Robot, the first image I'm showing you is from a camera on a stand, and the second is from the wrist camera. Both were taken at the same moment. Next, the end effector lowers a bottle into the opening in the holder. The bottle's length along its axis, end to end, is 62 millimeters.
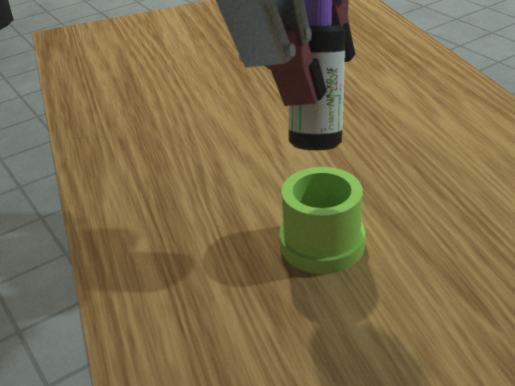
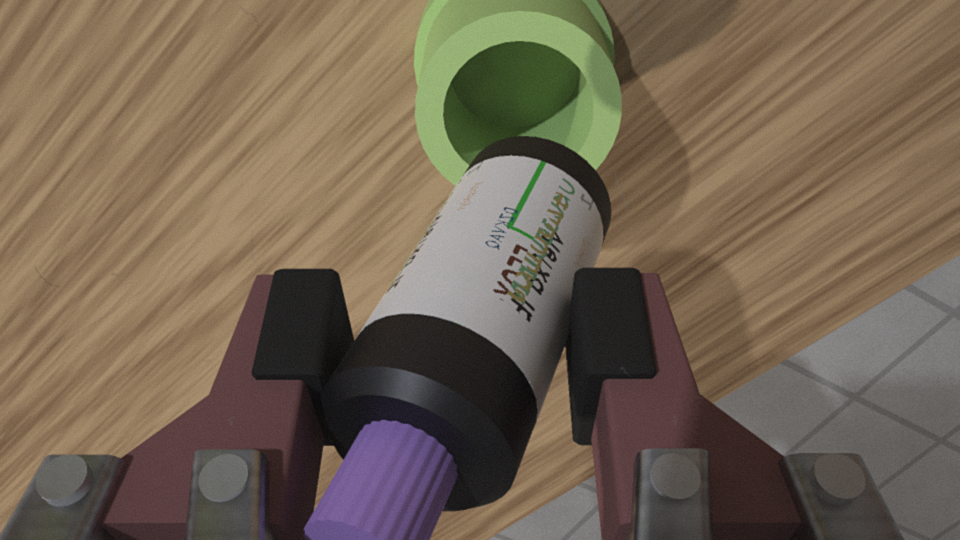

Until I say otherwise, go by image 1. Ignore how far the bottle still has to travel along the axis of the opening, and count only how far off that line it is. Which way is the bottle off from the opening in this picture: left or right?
left
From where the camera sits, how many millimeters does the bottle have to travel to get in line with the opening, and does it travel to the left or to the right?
2.8 mm, to the right
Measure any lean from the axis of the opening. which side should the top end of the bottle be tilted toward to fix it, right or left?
left
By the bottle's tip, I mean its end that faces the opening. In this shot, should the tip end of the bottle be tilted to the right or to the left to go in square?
It should be tilted to the right.
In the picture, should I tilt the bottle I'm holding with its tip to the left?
No
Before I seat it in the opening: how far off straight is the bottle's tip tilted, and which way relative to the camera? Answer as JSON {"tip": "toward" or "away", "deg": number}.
{"tip": "toward", "deg": 20}
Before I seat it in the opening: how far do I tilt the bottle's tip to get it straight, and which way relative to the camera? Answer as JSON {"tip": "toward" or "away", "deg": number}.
{"tip": "away", "deg": 20}
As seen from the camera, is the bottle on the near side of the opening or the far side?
near
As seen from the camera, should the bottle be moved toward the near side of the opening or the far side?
far
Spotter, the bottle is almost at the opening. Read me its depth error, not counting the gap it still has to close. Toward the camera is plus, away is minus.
+1.5 mm
